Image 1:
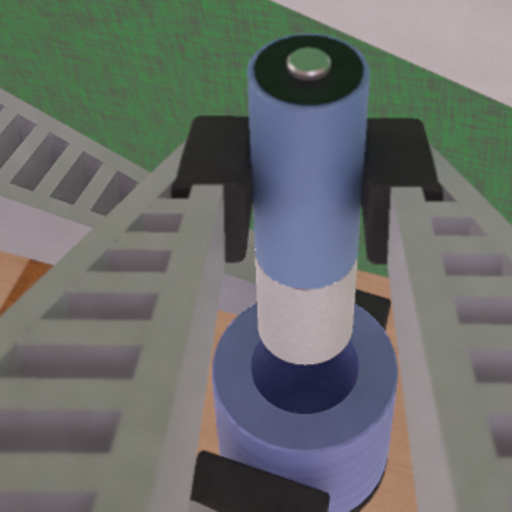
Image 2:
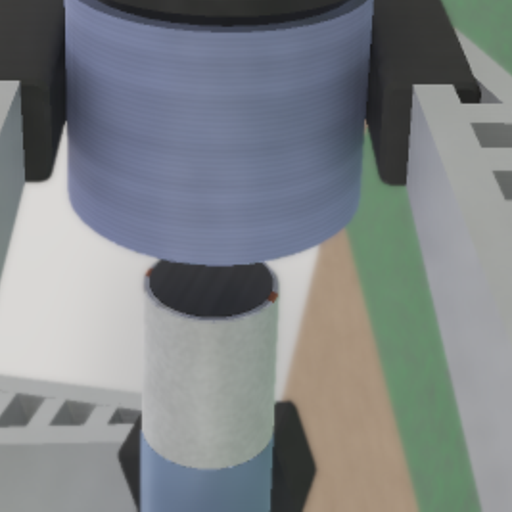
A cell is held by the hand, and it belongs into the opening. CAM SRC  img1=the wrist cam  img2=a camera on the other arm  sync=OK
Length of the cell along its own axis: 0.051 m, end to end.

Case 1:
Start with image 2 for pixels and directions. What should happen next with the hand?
It's lined up and straight, so guide it straight in.
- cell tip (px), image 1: [305, 324]
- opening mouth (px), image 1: [304, 364]
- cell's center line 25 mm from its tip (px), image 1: [306, 213]
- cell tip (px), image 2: [211, 279]
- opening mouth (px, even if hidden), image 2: [213, 188]
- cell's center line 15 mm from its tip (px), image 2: [208, 401]
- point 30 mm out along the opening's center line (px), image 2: [207, 435]
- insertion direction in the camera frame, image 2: [0.02, -0.95, -0.31]
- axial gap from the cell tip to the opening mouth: 11 mm
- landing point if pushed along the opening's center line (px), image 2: [213, 188]
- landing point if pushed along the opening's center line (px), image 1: [304, 364]
